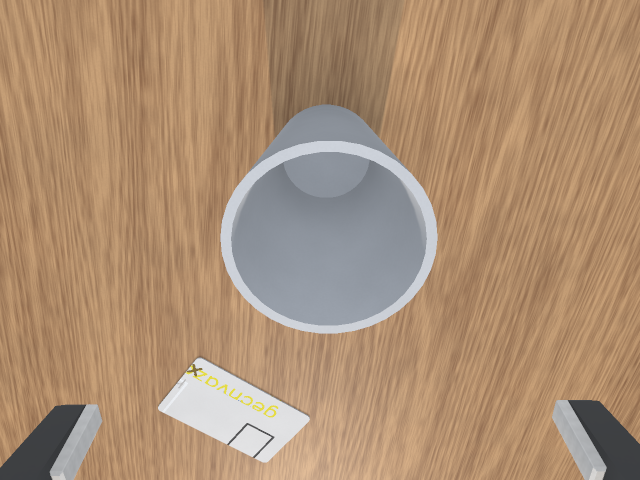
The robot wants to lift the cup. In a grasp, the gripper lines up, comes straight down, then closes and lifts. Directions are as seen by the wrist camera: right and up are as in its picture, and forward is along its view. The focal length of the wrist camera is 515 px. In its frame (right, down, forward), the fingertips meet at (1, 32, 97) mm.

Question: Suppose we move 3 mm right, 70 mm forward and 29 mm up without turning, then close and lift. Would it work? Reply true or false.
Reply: false
